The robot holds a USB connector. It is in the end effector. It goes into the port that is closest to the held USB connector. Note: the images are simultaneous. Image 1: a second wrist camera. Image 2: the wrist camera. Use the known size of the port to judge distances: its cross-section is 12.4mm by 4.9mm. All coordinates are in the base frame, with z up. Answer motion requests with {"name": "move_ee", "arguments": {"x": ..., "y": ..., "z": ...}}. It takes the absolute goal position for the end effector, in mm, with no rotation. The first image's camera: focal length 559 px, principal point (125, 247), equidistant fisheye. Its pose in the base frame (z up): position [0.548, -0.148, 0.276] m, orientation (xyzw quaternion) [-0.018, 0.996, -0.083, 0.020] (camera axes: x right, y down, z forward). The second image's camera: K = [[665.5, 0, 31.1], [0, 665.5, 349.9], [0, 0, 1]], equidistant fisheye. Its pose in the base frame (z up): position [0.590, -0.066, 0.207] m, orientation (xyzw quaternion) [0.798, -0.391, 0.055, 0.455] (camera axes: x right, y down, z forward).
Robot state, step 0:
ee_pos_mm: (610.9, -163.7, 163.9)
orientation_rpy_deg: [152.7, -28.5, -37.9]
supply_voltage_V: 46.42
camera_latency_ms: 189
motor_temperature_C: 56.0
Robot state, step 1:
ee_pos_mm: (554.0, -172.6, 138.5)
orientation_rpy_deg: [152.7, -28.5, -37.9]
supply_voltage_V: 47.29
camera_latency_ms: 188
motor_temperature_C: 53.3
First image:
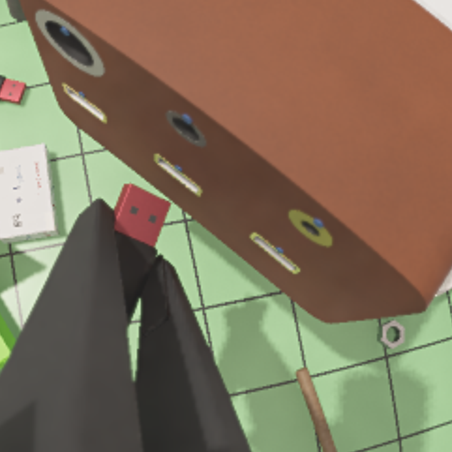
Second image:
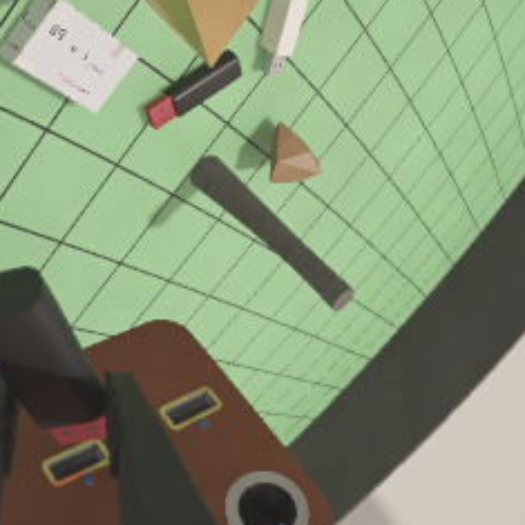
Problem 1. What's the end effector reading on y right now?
-172.6 mm

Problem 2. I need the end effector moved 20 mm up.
{"name": "move_ee", "arguments": {"x": 554.0, "y": -172.6, "z": 158.5}}
